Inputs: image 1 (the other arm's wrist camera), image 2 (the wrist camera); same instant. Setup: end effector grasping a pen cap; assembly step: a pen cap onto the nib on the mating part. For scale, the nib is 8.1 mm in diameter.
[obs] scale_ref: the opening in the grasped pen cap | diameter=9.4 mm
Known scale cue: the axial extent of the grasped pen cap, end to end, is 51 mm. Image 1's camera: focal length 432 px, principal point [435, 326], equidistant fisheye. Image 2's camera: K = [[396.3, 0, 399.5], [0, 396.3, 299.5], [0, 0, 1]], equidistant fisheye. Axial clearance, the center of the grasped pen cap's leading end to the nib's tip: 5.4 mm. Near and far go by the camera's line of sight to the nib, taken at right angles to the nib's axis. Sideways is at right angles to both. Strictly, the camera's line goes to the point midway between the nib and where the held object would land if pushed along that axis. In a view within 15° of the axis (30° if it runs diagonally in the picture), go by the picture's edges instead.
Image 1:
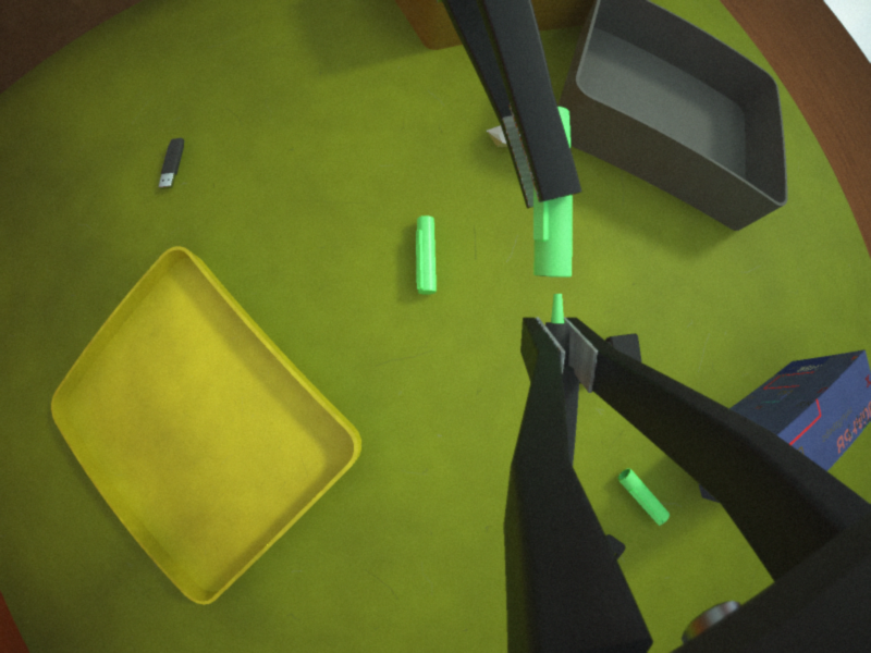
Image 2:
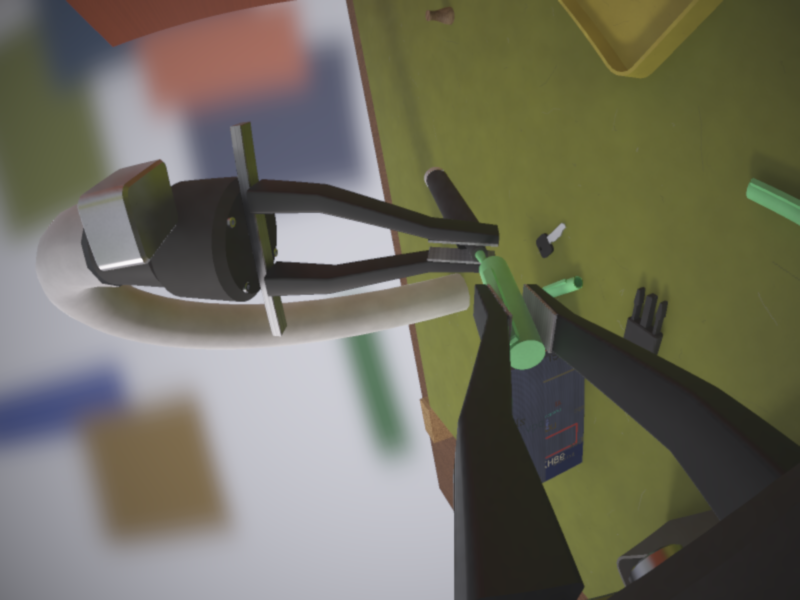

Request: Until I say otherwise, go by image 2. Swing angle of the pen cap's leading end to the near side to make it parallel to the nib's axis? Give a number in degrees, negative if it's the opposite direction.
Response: 3
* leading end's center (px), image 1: [552, 275]
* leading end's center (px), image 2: [493, 268]
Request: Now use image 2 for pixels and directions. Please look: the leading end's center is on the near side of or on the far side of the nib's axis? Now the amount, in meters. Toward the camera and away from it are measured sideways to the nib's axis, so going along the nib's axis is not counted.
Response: near side, 0.0001 m
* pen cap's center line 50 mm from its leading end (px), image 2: [525, 352]
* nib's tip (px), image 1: [557, 293]
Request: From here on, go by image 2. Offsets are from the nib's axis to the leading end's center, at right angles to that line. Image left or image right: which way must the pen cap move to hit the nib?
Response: Image left
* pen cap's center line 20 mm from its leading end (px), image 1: [552, 210]
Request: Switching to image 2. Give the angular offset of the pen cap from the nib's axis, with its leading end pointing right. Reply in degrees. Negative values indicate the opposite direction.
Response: 4
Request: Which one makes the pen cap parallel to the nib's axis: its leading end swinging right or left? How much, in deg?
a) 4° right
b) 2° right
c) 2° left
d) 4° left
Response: d
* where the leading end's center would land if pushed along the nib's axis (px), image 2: [489, 261]
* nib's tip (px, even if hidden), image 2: [485, 264]
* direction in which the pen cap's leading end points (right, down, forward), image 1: [0.00, 0.99, 0.17]
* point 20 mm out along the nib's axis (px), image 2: [499, 290]
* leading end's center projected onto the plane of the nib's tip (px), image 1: [552, 293]
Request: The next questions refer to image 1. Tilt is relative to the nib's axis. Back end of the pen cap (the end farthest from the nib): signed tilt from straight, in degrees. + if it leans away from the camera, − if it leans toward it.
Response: -5°
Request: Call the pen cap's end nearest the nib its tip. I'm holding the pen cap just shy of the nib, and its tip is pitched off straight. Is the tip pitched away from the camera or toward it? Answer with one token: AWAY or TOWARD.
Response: AWAY
